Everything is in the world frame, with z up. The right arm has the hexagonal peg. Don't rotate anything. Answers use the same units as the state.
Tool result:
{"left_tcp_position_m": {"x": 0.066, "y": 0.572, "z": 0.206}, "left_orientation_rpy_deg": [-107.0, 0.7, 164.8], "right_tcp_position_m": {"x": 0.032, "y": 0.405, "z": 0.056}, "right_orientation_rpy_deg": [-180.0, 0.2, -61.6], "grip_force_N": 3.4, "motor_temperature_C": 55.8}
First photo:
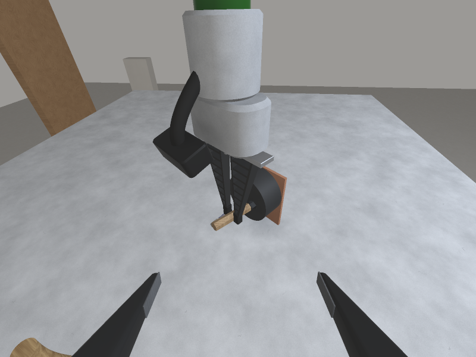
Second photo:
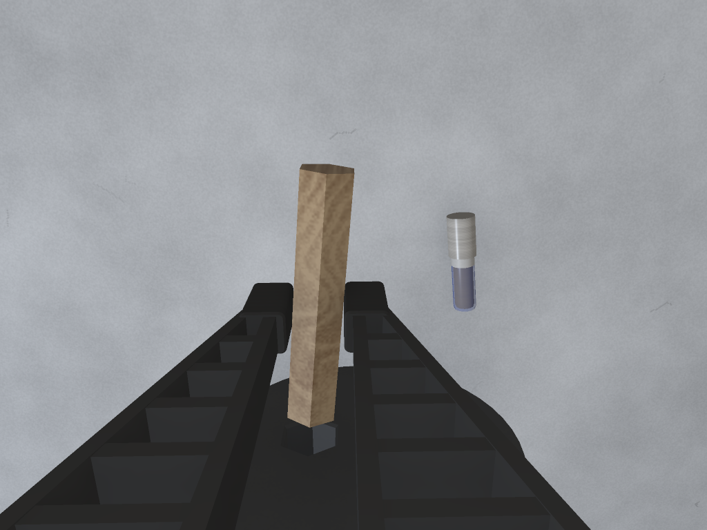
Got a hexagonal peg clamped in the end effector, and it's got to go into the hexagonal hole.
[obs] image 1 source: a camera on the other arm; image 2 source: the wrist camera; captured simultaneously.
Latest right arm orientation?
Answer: [-180.0, 0.2, -61.6]
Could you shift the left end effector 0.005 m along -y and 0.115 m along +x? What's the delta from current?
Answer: {"x": 0.115, "y": -0.005, "z": 0.000}
